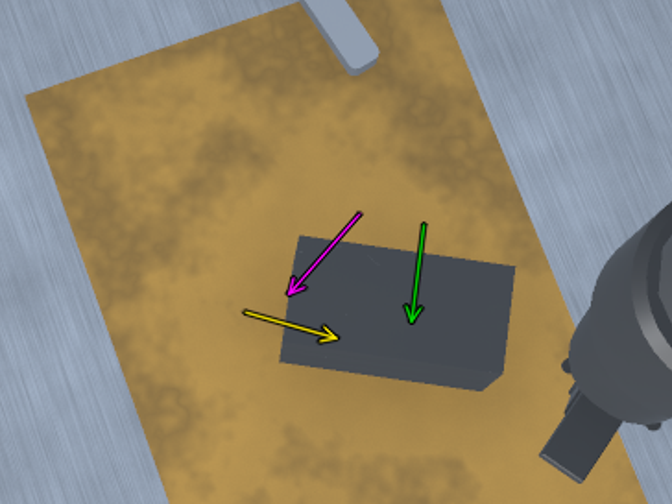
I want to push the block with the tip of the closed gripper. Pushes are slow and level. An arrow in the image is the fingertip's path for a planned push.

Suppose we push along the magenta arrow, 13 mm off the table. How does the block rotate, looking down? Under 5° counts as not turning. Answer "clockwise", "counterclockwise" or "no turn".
counterclockwise
